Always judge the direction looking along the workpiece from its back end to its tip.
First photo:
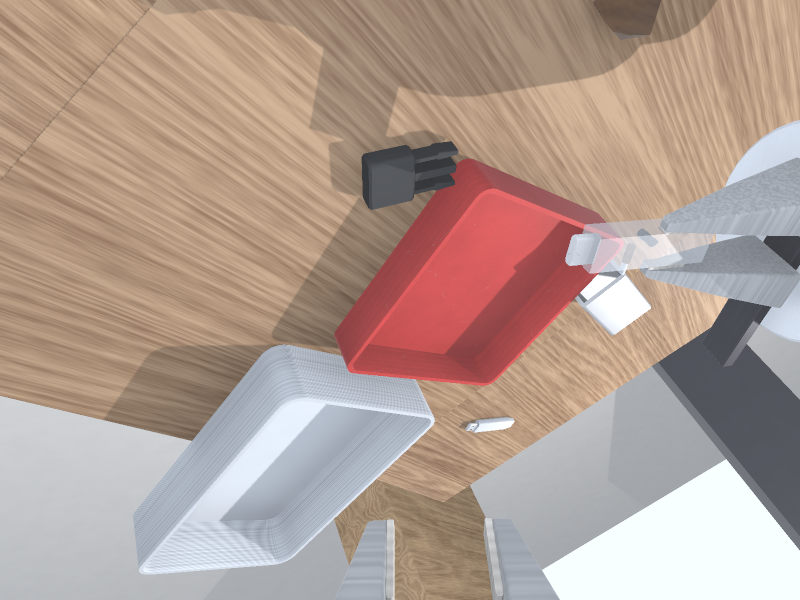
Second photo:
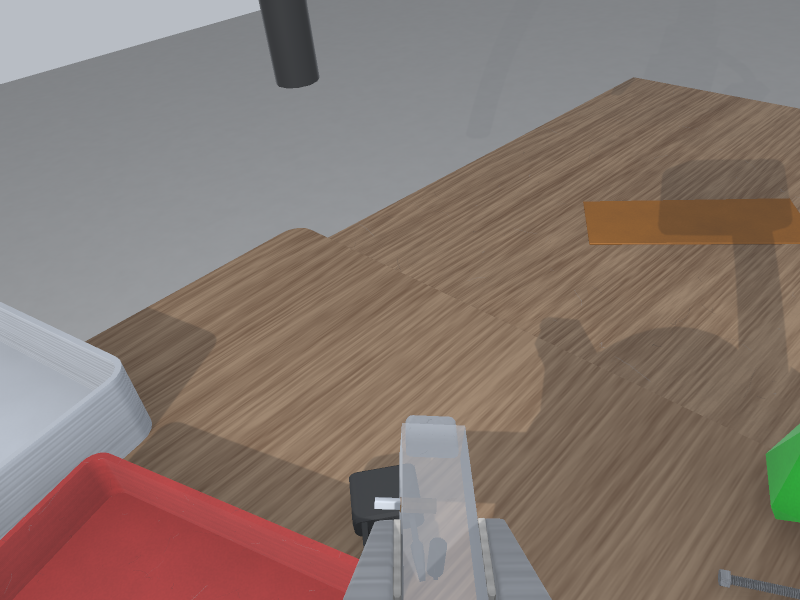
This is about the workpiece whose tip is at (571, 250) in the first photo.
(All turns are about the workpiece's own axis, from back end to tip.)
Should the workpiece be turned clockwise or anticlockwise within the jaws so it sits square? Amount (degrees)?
5° anticlockwise
